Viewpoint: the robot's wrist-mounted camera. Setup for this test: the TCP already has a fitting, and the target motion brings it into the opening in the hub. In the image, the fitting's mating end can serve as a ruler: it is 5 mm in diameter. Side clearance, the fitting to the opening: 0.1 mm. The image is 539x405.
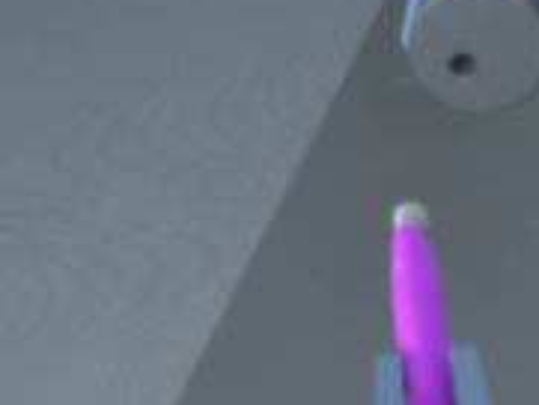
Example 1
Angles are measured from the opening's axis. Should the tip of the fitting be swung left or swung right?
It should be swung right.
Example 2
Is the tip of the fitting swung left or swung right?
It's swung left.
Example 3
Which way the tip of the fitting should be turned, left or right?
It should be turned to the right.
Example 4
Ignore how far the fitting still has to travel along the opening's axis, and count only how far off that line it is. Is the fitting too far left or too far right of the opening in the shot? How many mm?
Left, 2.7 mm
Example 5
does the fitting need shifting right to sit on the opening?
yes
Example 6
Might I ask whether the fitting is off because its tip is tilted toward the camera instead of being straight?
No
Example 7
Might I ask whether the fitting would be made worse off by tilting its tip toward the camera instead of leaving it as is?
No
